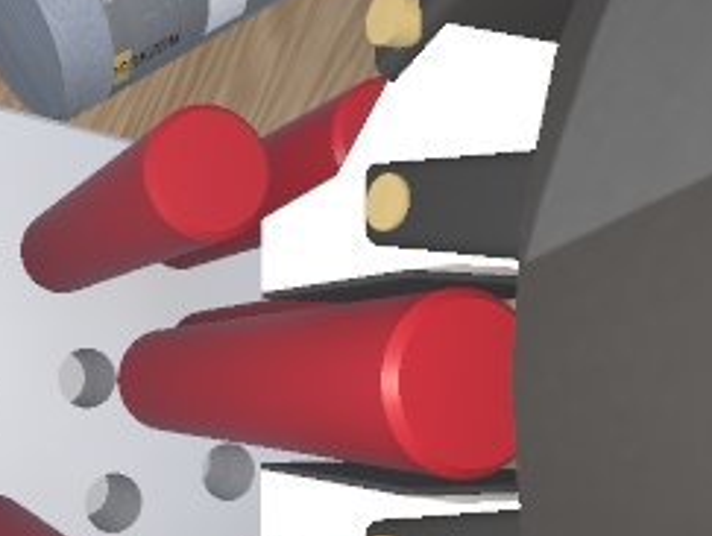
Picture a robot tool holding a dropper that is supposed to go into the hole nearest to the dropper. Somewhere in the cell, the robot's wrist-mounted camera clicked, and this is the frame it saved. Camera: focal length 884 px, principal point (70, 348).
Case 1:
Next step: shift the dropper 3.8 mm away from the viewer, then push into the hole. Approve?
Not yet. That move goes the wrong way. Shift the dropper 3.8 mm toward the viewer. Then slide it straight in.
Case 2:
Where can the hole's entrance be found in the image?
(87, 378)
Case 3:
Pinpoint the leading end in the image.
(120, 379)
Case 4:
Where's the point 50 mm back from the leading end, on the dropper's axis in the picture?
(230, 380)
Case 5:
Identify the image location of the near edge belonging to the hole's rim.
(58, 377)
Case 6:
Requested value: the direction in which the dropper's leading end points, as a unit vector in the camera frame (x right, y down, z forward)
[-0.26, 0.03, 0.96]
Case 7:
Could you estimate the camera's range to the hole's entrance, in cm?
18.4 cm
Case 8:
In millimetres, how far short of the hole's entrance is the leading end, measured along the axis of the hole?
10.4 mm
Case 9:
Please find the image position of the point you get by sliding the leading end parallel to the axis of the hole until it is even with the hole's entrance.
(104, 378)
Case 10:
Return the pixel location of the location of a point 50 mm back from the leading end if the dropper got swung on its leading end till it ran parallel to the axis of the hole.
(230, 380)
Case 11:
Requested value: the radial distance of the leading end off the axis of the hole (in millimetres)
3.8 mm
